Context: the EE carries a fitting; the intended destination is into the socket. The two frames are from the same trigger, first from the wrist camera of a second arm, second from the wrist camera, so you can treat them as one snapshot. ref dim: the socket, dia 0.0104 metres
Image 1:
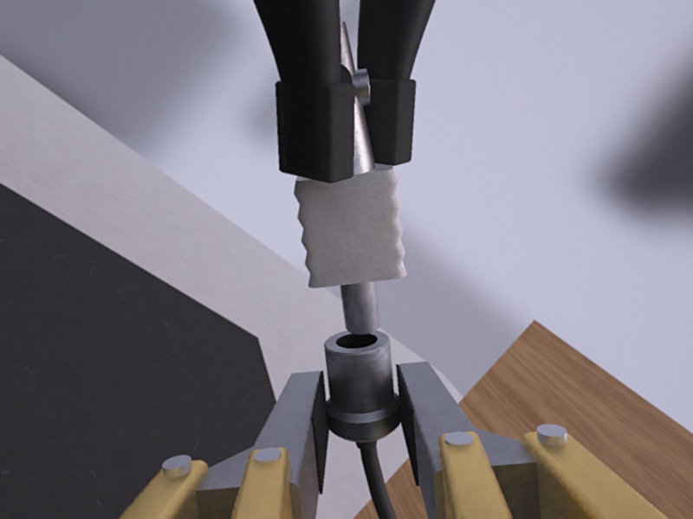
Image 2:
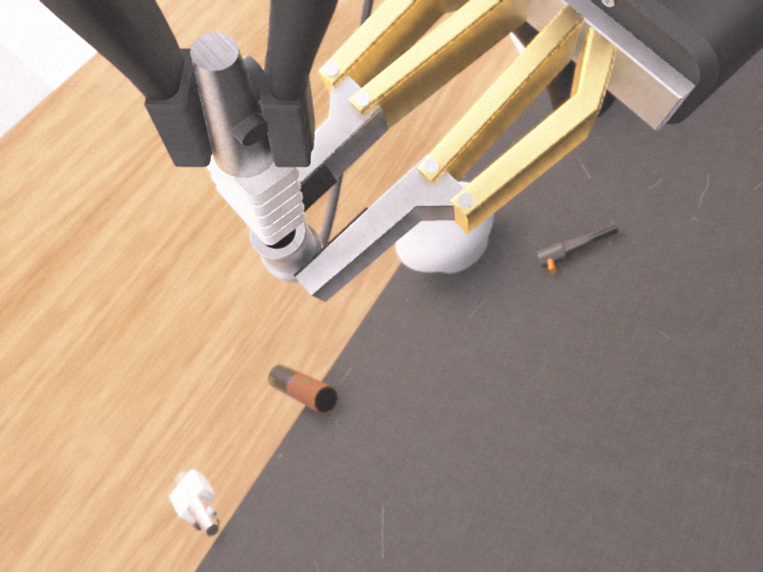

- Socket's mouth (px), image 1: [356, 340]
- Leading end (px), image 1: [363, 326]
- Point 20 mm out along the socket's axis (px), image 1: [349, 265]
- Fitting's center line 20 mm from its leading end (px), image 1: [354, 254]
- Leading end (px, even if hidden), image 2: [268, 225]
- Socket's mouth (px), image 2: [277, 231]
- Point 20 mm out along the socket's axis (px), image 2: [259, 206]
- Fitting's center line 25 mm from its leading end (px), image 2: [255, 183]
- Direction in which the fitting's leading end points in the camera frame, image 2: [-0.06, 0.31, 0.95]
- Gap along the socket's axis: 3.3 mm
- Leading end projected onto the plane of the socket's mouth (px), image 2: [271, 229]
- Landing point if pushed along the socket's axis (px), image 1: [364, 338]

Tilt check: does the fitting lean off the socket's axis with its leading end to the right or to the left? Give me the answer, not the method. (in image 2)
Left

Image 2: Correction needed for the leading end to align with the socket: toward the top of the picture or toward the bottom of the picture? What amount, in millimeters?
0.8 mm down

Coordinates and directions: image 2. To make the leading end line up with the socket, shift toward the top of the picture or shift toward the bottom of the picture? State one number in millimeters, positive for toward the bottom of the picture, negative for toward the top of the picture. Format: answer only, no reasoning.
0.8

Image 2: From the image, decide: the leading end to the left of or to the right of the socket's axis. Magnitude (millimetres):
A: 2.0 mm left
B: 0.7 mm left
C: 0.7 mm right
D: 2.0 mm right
A

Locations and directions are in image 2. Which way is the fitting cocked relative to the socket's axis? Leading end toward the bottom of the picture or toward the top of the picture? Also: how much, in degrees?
4.4° down

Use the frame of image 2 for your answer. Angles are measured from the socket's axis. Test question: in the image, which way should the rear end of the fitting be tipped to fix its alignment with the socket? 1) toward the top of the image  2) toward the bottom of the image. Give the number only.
2
